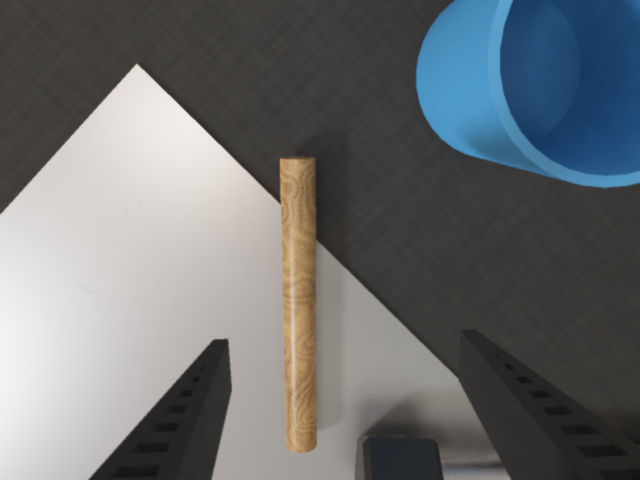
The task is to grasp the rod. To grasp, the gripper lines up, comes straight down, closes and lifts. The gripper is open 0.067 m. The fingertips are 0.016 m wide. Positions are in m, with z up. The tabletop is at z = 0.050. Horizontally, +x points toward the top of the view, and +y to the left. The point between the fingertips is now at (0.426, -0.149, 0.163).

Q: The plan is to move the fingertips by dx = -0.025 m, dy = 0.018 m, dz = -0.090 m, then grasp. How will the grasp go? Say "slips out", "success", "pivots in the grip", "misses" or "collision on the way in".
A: misses

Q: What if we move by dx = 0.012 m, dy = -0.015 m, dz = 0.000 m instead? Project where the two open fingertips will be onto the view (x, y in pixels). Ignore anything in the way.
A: (281, 325) and (514, 316)

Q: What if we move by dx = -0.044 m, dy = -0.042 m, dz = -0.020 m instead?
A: (363, 453) and (553, 445)
